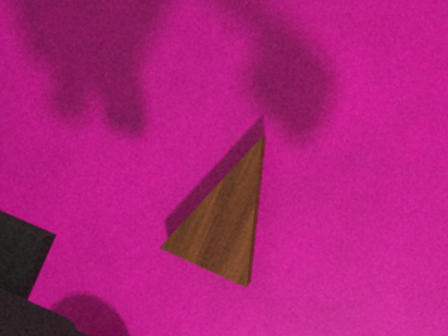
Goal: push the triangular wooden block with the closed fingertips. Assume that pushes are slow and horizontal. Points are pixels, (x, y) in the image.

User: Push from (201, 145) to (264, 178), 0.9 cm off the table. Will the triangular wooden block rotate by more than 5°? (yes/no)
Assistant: yes
